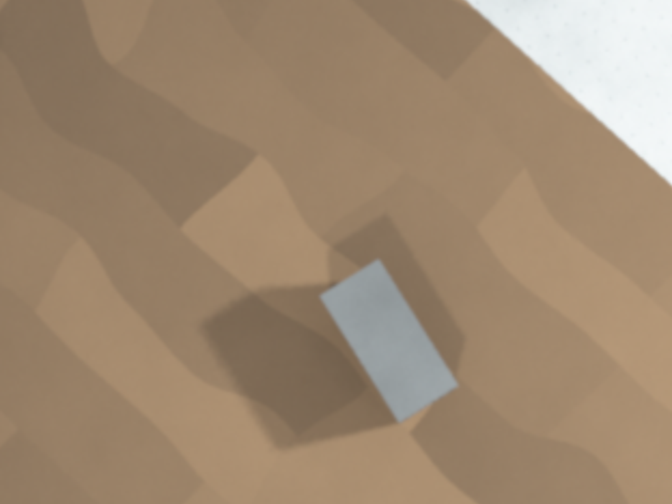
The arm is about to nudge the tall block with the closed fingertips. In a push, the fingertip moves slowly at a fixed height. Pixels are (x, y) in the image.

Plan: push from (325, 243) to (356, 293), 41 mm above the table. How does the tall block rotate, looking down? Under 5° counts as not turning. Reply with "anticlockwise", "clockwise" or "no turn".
no turn

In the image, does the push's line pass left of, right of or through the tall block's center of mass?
Through it

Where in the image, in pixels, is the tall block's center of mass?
(390, 346)

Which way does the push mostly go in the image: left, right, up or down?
down
